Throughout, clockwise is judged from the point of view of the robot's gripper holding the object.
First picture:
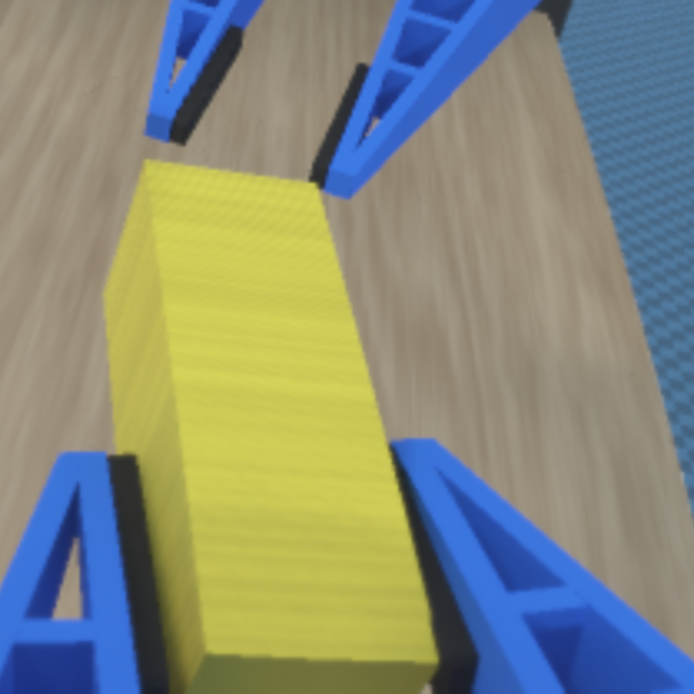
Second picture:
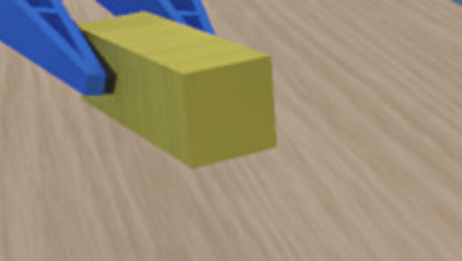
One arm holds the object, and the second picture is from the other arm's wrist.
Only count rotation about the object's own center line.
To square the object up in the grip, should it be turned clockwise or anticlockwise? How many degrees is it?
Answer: anticlockwise, 11°
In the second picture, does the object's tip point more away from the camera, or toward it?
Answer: toward
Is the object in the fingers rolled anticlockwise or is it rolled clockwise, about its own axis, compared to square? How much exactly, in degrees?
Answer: clockwise, 11°
